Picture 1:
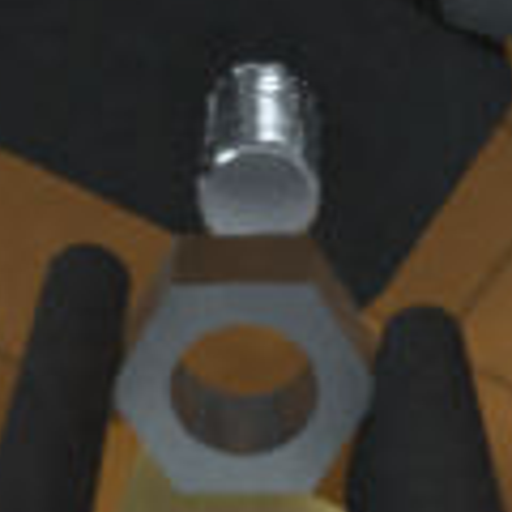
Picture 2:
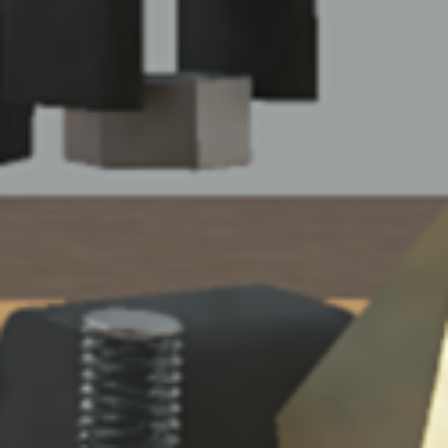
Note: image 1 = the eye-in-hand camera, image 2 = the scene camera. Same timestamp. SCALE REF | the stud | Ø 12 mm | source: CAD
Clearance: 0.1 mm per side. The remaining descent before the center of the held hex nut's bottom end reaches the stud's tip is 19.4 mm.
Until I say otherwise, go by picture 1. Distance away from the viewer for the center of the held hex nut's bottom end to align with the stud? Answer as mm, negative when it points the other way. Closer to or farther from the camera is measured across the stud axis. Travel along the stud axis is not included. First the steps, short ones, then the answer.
Picture 1: leading end at (245, 333), stud at (257, 200)
Picture 2: leading end at (156, 163), stud at (132, 319)
Let g be the gap along the axis, d the offset away from picture 1's camera, and s the offset to the right in picture 1
s ≈ -0.4 mm
In picture 1 it looks 11.6 mm out along the axis: 0.47 g + 0.88 d = 11.6
In picture 2 it looks 18.5 mm out along the axis: 0.98 g - 0.13 d + 0.16 s = 18.5
Solving: g = 19.3 mm, d = 2.9 mm
Answer: -2.9

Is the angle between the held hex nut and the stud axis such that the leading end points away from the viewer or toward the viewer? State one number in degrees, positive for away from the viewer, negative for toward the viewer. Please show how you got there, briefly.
If it were straight, the held hex nut would be seen about 32° from end-on
It's seen about 27° from end-on
Its rear end leans 32 - 27 = 5° toward the viewer, so its leading end points away from the viewer
Answer: 5
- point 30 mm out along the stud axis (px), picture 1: (248, 374)
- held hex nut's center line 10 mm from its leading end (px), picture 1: (244, 389)
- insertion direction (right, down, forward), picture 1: [0.02, -0.45, 0.89]
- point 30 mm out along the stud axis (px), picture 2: (143, 70)
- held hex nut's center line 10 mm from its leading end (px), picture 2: (155, 78)
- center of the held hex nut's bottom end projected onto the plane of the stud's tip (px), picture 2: (149, 324)
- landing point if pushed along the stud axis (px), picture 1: (251, 226)

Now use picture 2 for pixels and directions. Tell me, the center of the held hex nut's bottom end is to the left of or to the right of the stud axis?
right
